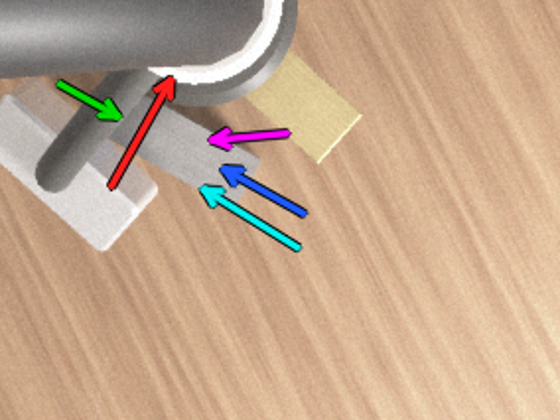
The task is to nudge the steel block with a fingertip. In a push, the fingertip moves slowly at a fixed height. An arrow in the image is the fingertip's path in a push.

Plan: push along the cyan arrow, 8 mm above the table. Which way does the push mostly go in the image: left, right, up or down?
left

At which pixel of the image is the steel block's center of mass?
(180, 145)

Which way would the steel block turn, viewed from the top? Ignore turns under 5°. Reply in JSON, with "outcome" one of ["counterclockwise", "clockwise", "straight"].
{"outcome": "clockwise"}
